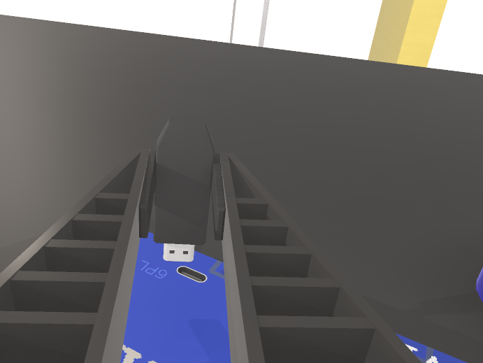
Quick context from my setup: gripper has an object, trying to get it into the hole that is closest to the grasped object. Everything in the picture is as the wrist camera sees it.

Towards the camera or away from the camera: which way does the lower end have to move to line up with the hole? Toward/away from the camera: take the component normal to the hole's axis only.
away
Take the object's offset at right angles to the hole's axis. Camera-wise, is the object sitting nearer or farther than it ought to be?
nearer
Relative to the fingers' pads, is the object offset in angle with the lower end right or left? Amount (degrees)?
left, 1.2°
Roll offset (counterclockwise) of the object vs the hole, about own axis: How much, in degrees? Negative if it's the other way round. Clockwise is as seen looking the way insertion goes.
30.6
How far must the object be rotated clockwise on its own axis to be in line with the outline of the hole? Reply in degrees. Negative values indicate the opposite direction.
30.6
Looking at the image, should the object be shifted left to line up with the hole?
No
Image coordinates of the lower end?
[178, 259]
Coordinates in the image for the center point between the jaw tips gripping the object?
[184, 165]
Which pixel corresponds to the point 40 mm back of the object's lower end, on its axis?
[187, 123]
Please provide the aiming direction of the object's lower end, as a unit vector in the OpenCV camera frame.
[-0.09, 0.88, 0.46]
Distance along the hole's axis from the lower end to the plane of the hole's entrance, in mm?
7.7 mm
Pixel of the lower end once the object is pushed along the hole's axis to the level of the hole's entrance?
[176, 280]
